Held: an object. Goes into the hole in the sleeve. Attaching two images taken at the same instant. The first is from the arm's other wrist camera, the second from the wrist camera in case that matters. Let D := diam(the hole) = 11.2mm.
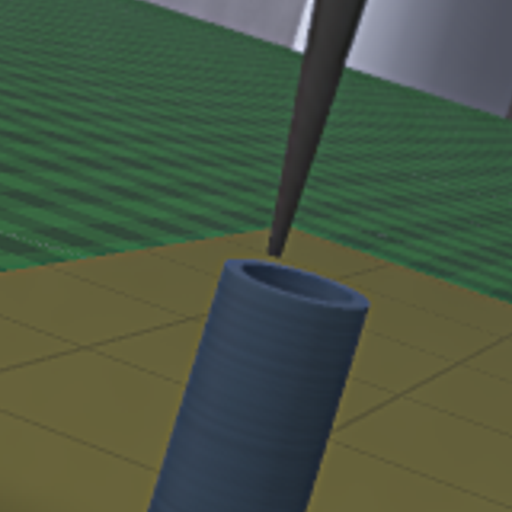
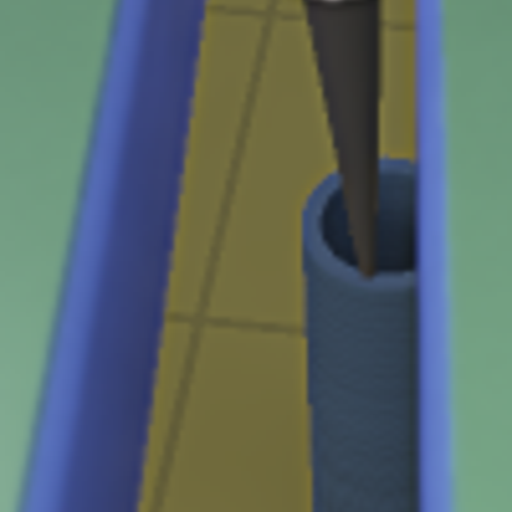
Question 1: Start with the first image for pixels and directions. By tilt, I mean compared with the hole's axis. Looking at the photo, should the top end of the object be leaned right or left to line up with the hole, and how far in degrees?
Right, 3°
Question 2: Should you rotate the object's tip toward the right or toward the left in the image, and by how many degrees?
Toward the left, 3°
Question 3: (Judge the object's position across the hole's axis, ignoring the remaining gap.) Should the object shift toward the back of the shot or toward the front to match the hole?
Toward the back
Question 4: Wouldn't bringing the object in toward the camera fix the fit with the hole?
No
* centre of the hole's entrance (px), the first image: (297, 283)
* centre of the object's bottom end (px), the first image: (273, 255)
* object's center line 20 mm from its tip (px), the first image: (329, 40)
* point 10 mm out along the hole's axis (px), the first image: (329, 182)
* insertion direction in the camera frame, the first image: [-0.29, 0.96, -0.01]
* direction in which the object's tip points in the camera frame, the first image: [-0.25, 0.97, -0.03]
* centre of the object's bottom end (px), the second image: (368, 273)
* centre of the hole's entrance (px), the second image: (386, 222)
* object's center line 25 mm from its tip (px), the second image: (348, 59)
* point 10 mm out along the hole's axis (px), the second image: (385, 143)
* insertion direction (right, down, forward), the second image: [0.00, 0.76, 0.65]
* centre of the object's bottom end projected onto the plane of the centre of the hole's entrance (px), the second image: (368, 298)
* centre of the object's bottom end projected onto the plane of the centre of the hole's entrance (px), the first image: (263, 289)
